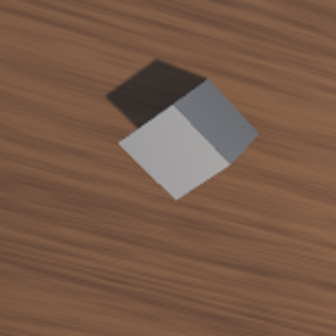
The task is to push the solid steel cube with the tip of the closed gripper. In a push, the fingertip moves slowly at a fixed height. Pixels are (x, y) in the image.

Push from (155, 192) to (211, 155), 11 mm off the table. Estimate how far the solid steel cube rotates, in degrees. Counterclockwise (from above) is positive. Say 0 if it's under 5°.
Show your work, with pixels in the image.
In the image, it goes mostly right.
The center of mass is at (192, 138). Projected to the push's height, it's at (197, 134).
The push's line passes below the center of mass.
Pushing right, below the center of mass, turns it counterclockwise.
Answer: 47
